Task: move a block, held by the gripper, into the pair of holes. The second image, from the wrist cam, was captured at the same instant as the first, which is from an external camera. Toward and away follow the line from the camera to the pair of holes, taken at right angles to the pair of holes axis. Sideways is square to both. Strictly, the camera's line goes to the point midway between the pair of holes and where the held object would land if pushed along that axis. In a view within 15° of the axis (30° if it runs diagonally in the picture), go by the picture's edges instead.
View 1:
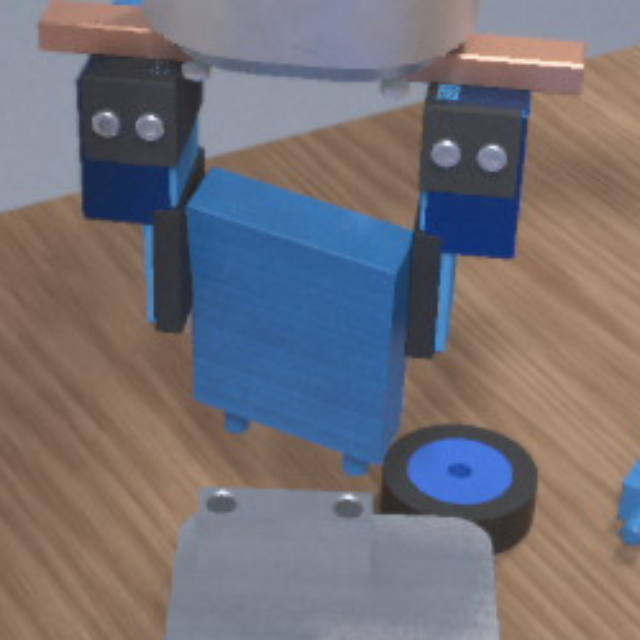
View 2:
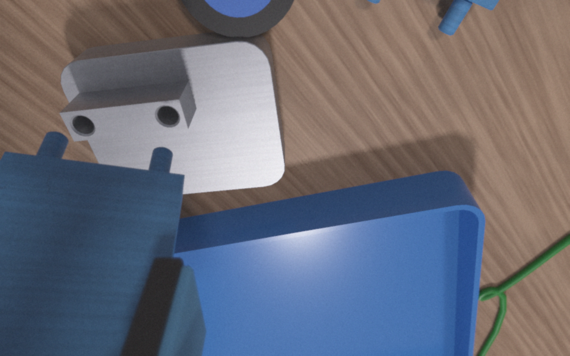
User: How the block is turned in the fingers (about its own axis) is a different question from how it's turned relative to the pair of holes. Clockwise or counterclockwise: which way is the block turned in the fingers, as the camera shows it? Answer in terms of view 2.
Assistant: clockwise
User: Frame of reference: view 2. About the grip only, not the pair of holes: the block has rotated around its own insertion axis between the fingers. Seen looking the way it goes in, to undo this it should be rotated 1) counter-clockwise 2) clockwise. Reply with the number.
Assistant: 1
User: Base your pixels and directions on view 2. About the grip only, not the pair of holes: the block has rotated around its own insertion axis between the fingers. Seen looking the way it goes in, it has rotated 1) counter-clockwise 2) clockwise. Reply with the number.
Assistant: 2
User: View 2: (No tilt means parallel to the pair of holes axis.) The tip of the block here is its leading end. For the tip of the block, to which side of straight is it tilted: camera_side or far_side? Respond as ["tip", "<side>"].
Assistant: ["tip", "camera_side"]
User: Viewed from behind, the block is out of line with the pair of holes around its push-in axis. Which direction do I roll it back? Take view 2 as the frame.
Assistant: Counterclockwise
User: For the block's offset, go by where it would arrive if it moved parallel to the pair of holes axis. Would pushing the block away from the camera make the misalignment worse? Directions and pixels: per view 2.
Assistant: No
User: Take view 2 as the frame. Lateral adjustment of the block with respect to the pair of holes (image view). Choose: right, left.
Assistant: Left
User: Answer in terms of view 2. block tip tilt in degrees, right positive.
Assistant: -11.6
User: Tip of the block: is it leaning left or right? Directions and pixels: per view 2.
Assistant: Left.
